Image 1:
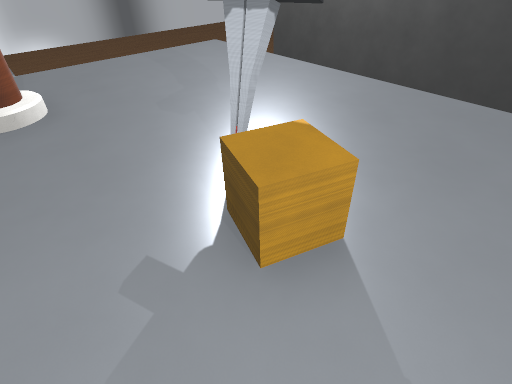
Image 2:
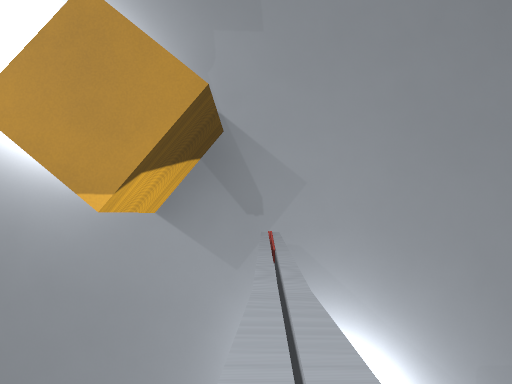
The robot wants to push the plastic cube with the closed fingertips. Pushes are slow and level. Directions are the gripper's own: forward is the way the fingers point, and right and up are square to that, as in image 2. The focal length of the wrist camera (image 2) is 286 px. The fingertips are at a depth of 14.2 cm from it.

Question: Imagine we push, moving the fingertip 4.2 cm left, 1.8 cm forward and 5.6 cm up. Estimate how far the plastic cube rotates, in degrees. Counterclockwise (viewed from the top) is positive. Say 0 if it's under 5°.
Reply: 20
